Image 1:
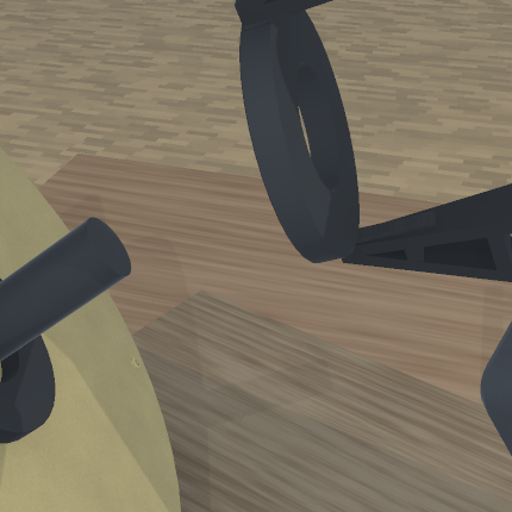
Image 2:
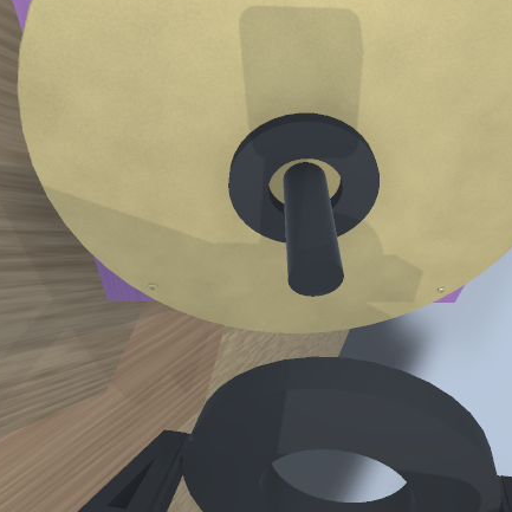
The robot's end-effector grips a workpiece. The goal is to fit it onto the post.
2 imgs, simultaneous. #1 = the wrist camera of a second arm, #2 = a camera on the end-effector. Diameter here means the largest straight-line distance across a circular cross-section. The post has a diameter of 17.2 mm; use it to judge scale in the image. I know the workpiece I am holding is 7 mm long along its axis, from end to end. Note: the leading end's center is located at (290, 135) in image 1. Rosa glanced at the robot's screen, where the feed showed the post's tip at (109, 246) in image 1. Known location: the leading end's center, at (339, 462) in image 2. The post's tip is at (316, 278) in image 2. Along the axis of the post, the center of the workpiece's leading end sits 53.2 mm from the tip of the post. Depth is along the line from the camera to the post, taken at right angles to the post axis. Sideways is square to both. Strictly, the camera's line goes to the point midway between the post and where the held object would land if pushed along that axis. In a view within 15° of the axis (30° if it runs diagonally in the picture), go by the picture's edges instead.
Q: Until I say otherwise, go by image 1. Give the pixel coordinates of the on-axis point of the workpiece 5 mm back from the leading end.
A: (311, 129)
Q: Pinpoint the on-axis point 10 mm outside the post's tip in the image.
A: (140, 225)
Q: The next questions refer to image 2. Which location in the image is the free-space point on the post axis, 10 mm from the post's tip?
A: (319, 305)
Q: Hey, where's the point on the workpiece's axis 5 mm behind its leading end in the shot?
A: (336, 488)
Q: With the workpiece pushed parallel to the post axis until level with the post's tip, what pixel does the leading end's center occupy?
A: (316, 265)
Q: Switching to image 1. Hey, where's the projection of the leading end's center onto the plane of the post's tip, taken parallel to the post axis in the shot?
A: (109, 260)
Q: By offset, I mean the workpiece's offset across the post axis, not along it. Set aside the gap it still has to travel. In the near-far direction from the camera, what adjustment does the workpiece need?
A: Move it farther from the camera.
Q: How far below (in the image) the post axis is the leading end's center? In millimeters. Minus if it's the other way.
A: 2.7
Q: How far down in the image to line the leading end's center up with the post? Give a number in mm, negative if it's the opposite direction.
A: -2.7
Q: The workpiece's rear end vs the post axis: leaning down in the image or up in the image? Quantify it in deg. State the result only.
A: 18.3 deg down
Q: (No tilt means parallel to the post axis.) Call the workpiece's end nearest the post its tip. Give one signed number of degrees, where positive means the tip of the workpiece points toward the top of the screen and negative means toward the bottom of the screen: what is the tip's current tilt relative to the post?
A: 18.3
